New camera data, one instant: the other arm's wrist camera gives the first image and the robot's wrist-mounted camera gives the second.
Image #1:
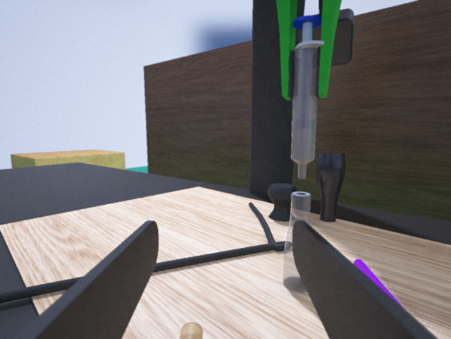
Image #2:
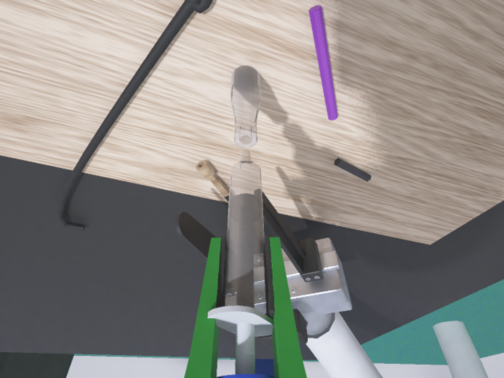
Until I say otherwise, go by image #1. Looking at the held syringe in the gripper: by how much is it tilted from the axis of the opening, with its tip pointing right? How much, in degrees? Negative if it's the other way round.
0
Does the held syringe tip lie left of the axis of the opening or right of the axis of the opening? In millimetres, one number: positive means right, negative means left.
0.0
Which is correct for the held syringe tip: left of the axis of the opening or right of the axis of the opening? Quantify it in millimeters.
0.0 mm
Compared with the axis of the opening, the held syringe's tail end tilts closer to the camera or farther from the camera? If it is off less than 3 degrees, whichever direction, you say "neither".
neither
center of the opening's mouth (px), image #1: (301, 193)
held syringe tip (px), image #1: (301, 178)
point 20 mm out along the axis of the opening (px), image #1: (302, 162)
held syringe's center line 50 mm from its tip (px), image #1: (304, 97)
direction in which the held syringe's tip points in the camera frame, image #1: [0.01, 0.99, 0.15]
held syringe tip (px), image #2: (245, 153)
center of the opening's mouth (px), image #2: (245, 140)
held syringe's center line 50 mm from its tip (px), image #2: (245, 243)
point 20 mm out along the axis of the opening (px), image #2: (245, 167)
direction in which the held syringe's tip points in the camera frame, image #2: [-0.01, -0.76, 0.65]
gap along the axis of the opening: 9.7 mm
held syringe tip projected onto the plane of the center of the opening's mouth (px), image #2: (245, 140)
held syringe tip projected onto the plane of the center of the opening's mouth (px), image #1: (301, 193)
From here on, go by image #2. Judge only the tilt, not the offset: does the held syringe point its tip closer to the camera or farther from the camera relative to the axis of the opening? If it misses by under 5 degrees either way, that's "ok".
ok
